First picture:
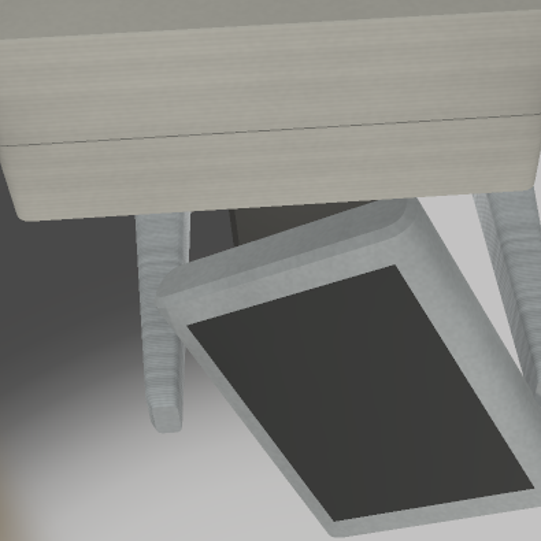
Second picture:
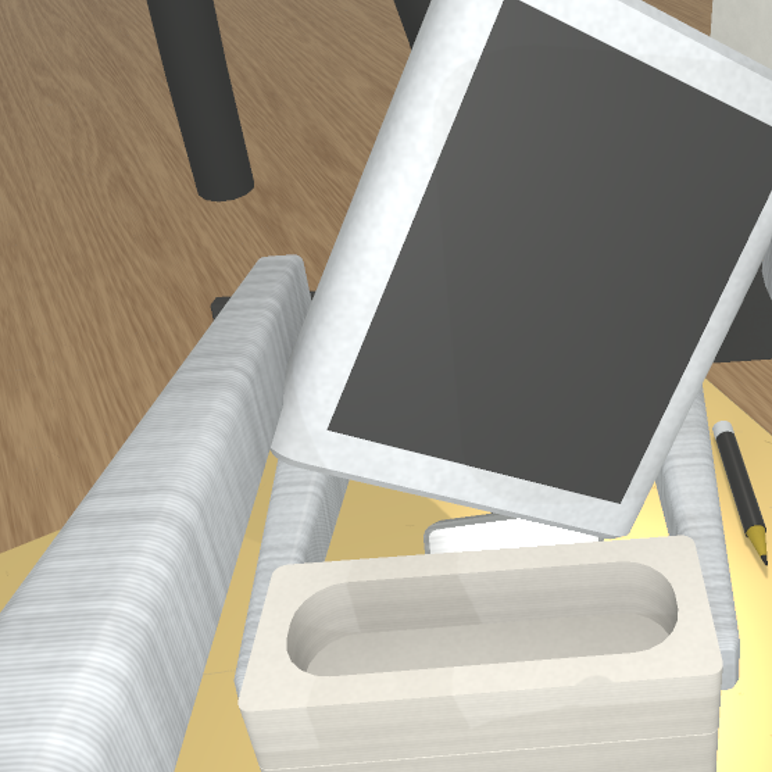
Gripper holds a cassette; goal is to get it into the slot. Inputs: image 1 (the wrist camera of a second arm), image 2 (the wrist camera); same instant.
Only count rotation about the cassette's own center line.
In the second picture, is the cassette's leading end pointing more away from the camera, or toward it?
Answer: away

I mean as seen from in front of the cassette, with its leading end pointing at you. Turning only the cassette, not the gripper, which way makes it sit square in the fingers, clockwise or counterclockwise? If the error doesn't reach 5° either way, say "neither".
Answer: counterclockwise

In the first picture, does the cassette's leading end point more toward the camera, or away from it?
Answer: toward

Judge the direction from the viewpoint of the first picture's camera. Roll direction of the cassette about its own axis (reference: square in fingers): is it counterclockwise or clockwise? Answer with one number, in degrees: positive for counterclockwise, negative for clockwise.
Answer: -19

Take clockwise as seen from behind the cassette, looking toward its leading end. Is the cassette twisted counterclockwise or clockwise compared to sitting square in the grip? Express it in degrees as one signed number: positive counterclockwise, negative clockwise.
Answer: +19
